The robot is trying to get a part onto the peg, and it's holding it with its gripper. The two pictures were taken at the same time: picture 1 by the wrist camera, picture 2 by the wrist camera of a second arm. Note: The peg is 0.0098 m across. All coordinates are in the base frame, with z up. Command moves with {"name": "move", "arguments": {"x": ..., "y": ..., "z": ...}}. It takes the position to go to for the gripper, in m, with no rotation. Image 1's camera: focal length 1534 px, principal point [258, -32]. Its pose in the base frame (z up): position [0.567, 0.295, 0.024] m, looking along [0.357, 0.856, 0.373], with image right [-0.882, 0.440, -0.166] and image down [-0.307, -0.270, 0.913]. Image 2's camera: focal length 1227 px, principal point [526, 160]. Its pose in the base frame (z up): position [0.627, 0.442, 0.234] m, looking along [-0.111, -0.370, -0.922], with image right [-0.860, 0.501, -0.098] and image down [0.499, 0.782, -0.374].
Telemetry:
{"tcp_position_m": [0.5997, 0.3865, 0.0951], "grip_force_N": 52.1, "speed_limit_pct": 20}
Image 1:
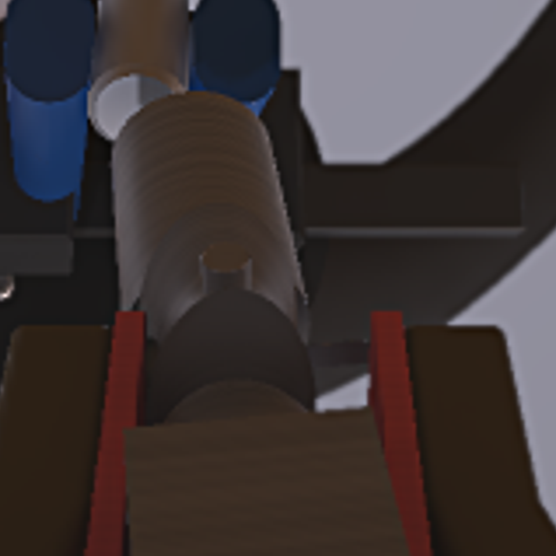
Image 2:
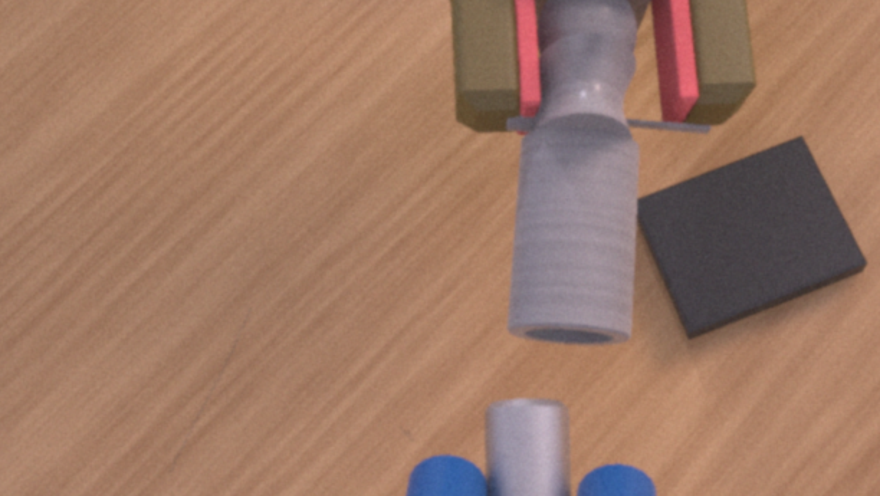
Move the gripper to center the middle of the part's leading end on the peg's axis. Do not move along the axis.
{"name": "move", "arguments": {"x": 0.6042, "y": 0.3841, "z": 0.0959}}
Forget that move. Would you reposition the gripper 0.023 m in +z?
{"name": "move", "arguments": {"x": 0.5997, "y": 0.3865, "z": 0.1181}}
